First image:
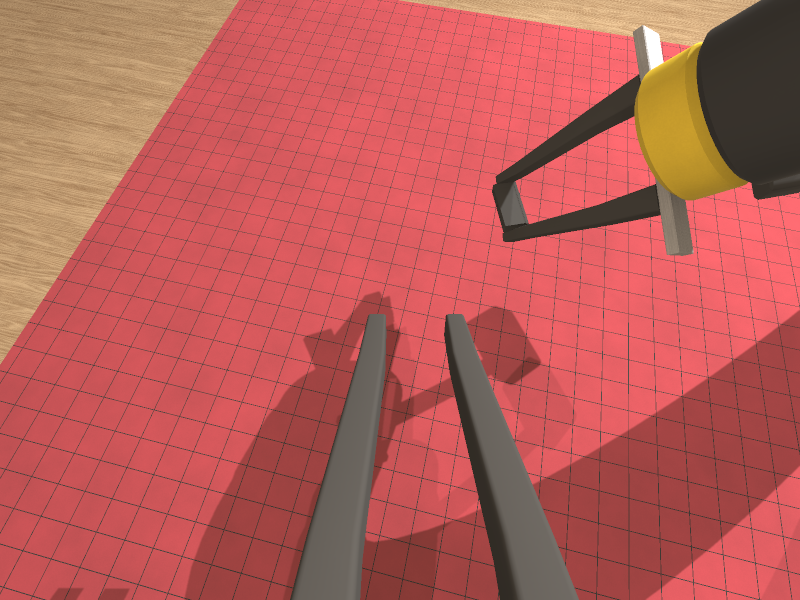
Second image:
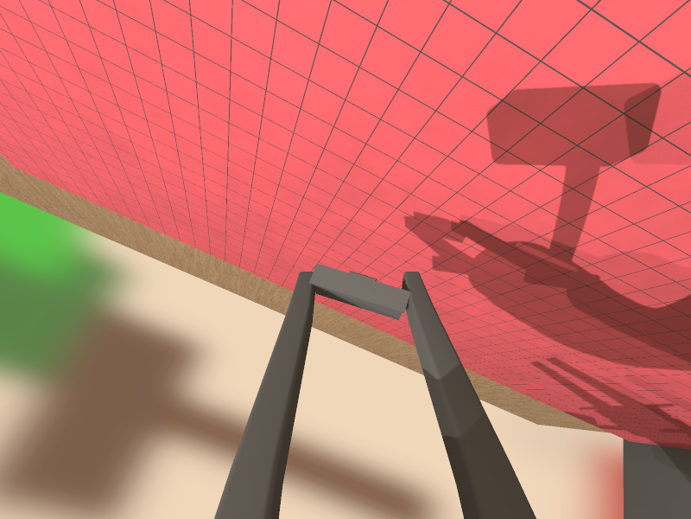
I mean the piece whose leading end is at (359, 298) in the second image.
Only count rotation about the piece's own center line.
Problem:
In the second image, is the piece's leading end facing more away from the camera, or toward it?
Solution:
Away
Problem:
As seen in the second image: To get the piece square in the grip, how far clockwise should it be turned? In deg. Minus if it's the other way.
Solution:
-19
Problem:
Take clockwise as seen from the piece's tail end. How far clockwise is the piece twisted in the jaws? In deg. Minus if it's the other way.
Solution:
19
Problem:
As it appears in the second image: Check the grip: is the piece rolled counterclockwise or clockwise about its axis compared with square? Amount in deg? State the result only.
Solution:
Clockwise, 19°
